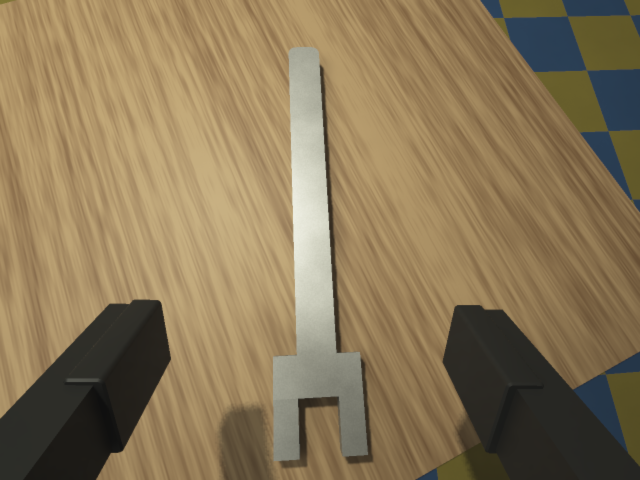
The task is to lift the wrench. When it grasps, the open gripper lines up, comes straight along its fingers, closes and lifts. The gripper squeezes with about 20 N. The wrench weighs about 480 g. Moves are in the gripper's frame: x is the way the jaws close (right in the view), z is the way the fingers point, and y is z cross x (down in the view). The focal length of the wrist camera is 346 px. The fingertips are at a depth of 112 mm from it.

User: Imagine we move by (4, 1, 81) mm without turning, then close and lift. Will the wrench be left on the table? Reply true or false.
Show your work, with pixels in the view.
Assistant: Open fingertips: (233, 235) and (401, 239)
Their height above the table: 13 mm
Way in: clear.
The fingers overlap it by 7 mm from their tips.
Width at the pads: 19 mm
Once gripped, the pads press on it about 5° from head-on.
Weight: about 480 g
Center of mass: (311, 238)
The pads can hold that.
Answer: false

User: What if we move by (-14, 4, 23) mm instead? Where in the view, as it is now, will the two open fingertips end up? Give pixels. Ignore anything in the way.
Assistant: (154, 300) and (389, 304)

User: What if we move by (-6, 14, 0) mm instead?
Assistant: (154, 365) and (422, 368)
